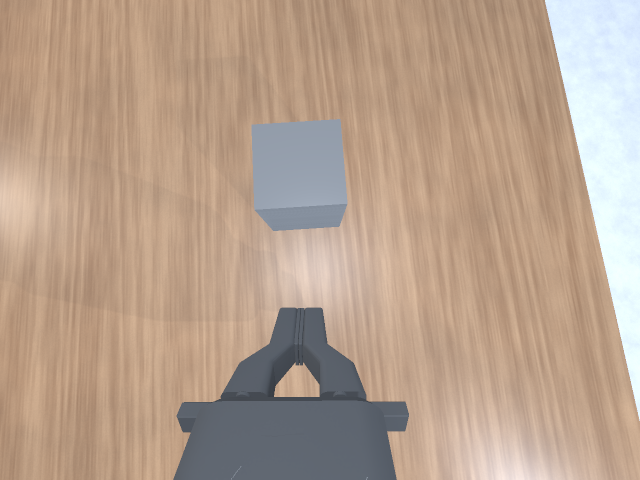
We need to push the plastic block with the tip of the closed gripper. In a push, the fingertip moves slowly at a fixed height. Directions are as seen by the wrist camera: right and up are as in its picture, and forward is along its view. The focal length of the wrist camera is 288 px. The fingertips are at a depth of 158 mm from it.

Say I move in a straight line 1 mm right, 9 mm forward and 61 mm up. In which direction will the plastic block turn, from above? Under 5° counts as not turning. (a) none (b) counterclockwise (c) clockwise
a

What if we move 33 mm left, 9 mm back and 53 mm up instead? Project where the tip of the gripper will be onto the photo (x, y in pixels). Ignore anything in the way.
(236, 220)

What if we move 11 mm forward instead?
(302, 313)
